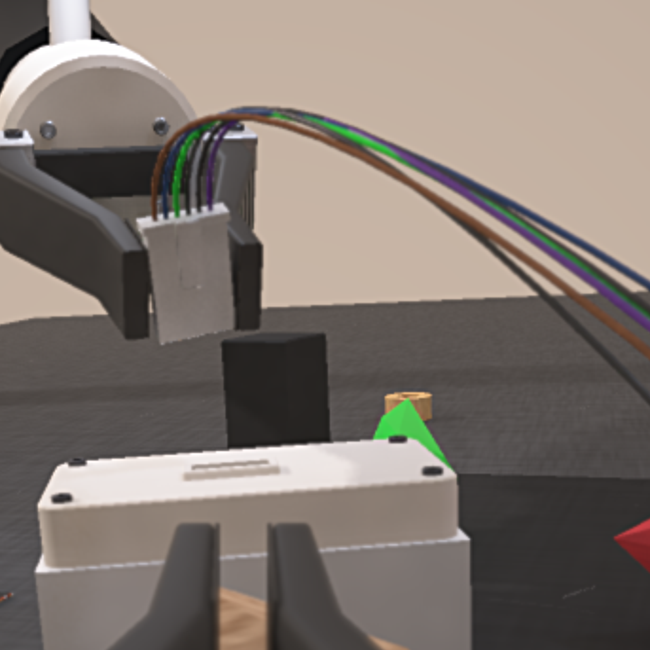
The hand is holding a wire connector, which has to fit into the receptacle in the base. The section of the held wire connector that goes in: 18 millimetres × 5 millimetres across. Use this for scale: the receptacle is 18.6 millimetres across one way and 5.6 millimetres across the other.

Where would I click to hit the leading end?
(195, 332)
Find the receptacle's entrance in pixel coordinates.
(230, 464)
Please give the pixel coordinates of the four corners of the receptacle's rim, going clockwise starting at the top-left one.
(191, 465), (268, 459), (270, 464), (191, 469)
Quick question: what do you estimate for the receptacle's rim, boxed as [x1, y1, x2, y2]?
[191, 459, 270, 469]
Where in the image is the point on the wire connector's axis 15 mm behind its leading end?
(188, 272)
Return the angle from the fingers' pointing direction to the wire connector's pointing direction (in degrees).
95
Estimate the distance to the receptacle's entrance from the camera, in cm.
26.4 cm
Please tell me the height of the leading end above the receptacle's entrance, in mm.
31
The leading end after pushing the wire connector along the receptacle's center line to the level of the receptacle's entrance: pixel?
(204, 463)
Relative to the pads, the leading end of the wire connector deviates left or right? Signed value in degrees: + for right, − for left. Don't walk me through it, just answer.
7
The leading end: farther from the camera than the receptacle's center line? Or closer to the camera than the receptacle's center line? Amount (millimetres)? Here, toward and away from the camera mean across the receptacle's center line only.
3 mm farther
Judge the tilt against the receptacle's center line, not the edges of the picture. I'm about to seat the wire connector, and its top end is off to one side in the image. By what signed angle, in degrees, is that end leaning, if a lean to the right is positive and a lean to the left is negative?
-2°
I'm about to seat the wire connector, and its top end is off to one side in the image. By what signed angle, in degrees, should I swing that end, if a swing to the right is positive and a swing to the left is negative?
2°
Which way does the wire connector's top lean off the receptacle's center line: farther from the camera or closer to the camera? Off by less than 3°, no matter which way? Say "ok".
Closer
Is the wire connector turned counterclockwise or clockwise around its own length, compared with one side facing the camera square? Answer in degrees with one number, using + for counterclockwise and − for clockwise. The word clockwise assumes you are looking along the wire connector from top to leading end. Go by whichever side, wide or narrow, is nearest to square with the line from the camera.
13
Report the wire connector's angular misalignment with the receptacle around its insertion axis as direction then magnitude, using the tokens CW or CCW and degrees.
CCW 13
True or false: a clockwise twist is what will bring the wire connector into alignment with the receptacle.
True
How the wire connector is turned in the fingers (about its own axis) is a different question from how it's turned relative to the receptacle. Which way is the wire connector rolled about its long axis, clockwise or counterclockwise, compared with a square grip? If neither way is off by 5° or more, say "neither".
neither
